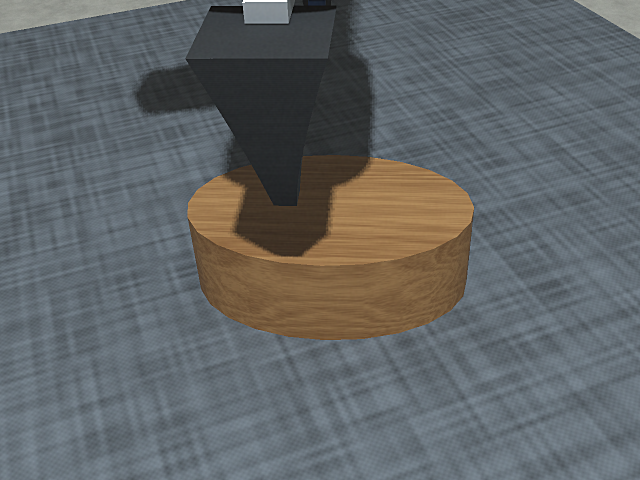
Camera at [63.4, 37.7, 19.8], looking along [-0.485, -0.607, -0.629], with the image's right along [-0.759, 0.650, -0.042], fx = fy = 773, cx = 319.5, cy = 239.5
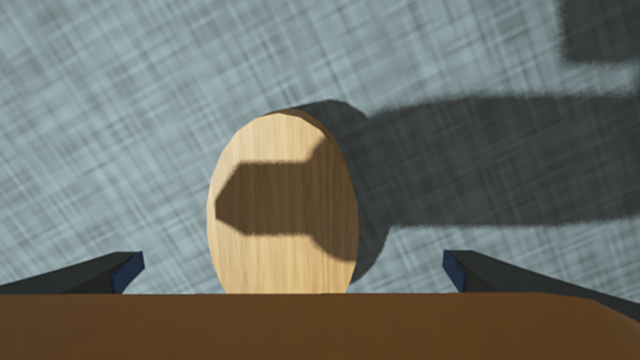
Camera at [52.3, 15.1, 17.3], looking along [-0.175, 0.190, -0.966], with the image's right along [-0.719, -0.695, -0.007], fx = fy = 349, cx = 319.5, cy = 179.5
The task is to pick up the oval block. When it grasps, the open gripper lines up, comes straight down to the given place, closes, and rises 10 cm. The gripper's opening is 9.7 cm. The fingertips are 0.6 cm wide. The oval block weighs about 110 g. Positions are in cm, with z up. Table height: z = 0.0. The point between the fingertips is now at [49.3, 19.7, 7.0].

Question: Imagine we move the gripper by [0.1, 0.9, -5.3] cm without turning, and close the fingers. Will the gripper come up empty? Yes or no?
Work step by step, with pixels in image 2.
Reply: Open fingertips: [186, 217] and [390, 216]
Their height above the table: 1.7 cm
Way in: clear.
The fingers overlap it by 1.7 cm from their tips.
Width at the pads: 6.5 cm
Once gripped, the pads press on it head-on.
Weight: about 110 g
Center of mass: [286, 219], 0.3 cm horizontally from the middle of where it's gripped
The pads can hold that.
Answer: No
